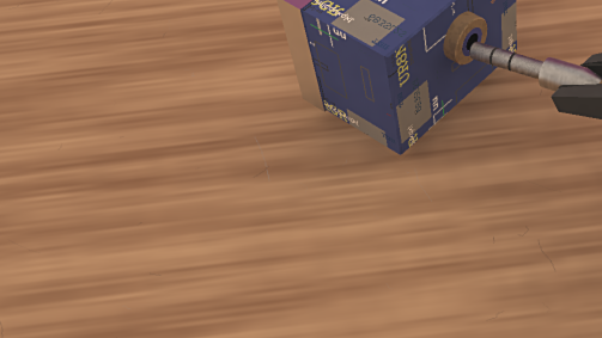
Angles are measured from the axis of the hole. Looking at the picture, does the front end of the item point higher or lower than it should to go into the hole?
lower
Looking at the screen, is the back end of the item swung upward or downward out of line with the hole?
upward
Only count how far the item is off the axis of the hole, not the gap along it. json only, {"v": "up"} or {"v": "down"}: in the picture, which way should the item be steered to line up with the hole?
{"v": "up"}
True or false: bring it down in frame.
False
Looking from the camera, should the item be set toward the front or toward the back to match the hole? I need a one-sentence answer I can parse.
It should be set toward the back.
